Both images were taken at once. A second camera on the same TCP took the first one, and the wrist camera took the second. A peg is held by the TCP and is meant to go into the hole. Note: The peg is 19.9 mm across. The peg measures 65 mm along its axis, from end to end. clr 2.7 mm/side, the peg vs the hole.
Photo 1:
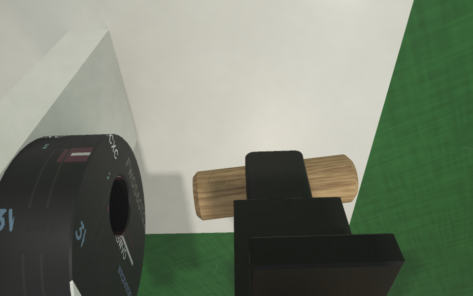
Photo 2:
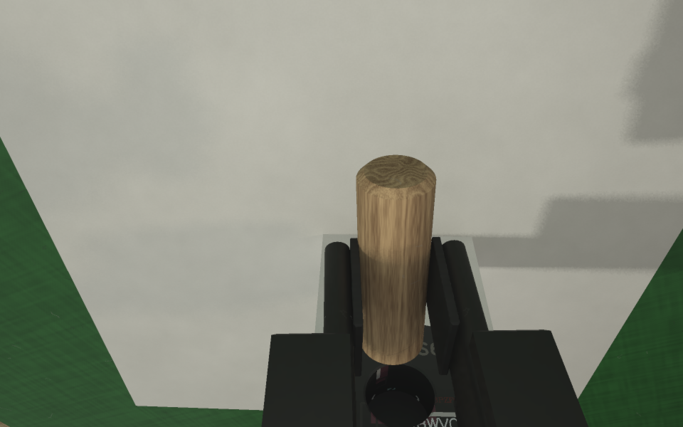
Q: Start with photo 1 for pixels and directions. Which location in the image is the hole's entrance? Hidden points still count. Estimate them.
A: [121, 206]

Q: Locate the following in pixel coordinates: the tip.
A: [195, 196]

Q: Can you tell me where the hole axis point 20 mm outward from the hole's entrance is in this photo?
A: [168, 204]

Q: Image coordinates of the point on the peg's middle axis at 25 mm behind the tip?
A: [256, 189]

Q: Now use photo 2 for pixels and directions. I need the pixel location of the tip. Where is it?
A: [391, 343]

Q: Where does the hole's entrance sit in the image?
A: [400, 393]

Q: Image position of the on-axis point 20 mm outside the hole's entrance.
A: [404, 362]

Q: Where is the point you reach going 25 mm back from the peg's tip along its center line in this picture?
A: [392, 286]

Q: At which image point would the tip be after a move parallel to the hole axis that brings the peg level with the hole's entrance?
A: [386, 394]

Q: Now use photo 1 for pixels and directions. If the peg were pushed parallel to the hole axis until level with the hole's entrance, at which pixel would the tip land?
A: [117, 198]

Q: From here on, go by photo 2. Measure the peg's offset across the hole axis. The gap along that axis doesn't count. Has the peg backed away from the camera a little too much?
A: No

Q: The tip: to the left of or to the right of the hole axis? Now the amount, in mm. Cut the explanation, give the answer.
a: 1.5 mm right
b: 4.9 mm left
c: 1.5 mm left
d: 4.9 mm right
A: b

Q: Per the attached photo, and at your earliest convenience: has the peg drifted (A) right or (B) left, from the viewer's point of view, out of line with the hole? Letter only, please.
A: B

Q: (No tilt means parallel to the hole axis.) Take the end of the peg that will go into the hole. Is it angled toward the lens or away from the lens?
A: Toward the lens

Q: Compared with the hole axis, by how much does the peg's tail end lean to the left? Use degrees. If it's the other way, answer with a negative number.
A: 3

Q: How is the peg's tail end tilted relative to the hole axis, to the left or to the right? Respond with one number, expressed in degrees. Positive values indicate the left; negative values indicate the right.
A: 3

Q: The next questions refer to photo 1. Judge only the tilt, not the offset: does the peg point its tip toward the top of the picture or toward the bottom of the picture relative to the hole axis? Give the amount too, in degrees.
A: 5 degrees down

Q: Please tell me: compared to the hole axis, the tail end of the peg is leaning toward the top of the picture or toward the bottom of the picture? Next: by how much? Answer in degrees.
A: 5 degrees up
